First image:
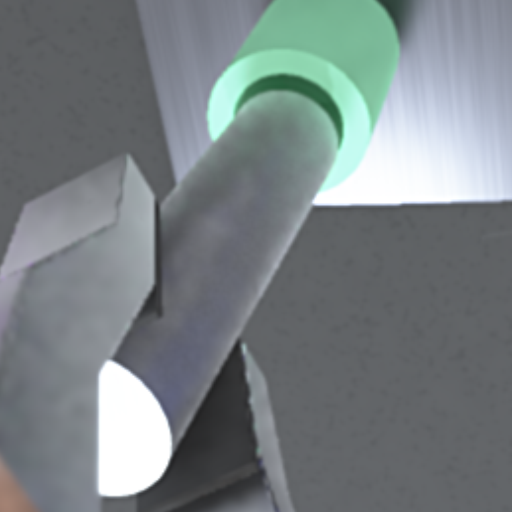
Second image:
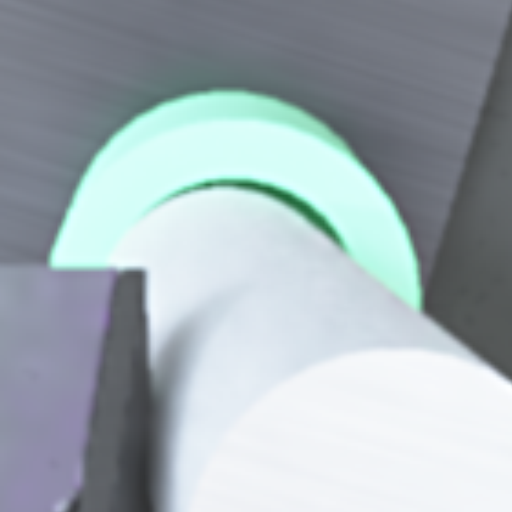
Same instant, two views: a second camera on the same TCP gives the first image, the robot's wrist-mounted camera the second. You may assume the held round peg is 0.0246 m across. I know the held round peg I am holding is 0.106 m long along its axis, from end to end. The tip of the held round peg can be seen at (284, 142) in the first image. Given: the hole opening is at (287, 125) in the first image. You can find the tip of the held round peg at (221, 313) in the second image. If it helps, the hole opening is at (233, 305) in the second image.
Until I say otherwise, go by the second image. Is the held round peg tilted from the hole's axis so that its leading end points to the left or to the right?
Left

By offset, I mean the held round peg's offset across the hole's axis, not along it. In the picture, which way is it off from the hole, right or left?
left

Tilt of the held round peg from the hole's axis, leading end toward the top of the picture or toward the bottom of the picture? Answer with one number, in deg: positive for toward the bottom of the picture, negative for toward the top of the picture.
0

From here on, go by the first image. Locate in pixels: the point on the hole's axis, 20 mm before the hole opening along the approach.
(266, 166)

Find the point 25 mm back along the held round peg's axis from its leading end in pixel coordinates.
(251, 189)

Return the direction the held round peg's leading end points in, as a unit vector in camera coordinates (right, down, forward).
[0.37, -0.41, 0.84]

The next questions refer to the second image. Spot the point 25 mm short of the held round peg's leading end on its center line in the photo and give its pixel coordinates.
(247, 351)

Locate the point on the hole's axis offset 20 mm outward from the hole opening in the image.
(237, 334)

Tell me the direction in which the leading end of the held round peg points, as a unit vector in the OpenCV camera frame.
[-0.14, -0.06, 0.99]

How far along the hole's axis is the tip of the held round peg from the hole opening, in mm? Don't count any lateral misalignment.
6.0 mm

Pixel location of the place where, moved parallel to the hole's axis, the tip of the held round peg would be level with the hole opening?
(220, 304)

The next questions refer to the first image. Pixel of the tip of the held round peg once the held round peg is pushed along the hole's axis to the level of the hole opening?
(290, 130)

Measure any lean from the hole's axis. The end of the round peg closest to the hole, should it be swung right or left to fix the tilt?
It should be swung left.

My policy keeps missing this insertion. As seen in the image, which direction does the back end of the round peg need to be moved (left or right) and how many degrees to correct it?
Right, 4 degrees
